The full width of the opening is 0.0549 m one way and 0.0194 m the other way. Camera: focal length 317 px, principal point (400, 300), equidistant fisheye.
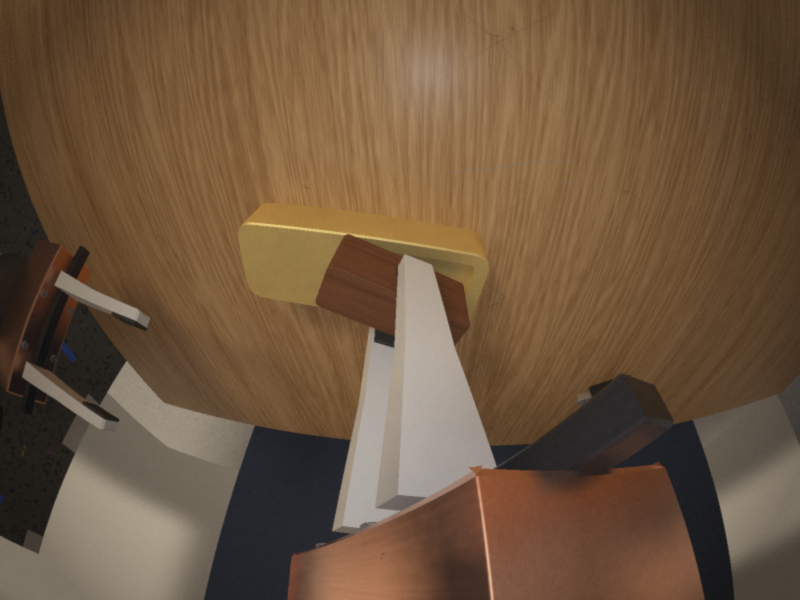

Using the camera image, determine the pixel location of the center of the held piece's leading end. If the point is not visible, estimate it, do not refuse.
(398, 275)
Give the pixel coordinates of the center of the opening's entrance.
(409, 273)
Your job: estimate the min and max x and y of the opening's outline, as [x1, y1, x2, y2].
[347, 245, 475, 299]
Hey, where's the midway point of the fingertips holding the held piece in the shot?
(399, 291)
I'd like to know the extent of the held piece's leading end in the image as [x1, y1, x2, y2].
[331, 231, 465, 314]
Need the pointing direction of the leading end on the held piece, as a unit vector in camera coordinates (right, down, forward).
[0.07, -0.59, 0.81]
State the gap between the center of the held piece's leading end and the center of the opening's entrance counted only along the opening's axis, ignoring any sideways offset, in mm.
6.6 mm
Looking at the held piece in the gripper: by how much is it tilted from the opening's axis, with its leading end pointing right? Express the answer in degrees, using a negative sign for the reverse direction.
0
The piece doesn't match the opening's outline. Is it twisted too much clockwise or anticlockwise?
clockwise
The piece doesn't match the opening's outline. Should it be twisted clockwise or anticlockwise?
anticlockwise
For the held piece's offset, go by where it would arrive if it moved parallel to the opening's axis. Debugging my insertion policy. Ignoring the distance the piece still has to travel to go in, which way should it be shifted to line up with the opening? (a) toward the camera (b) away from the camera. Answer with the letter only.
b
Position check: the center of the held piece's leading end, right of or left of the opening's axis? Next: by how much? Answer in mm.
Left, 4.5 mm
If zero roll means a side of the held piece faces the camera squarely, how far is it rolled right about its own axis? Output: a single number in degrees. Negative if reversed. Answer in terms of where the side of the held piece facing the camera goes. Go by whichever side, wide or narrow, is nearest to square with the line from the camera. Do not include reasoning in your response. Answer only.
17
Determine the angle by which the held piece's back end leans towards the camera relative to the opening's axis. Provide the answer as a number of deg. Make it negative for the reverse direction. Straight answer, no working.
5
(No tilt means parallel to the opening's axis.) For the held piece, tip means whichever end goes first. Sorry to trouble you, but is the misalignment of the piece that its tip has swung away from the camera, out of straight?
Yes
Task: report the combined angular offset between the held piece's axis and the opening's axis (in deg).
5°
